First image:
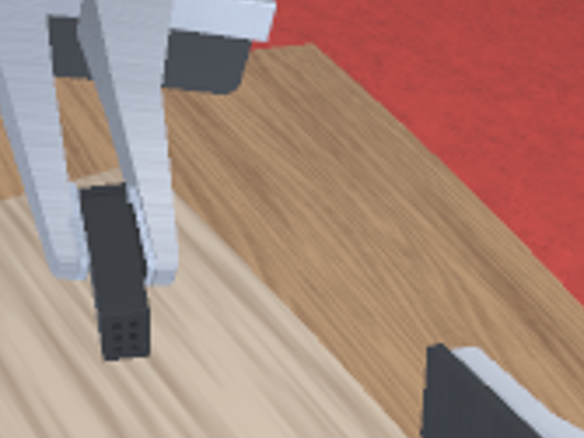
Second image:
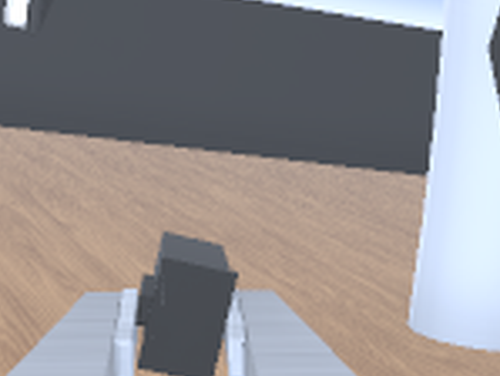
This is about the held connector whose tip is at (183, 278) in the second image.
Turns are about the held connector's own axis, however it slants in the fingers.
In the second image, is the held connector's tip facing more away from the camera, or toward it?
away
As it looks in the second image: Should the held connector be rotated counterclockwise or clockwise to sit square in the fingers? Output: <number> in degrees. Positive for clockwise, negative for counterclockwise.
-13.9
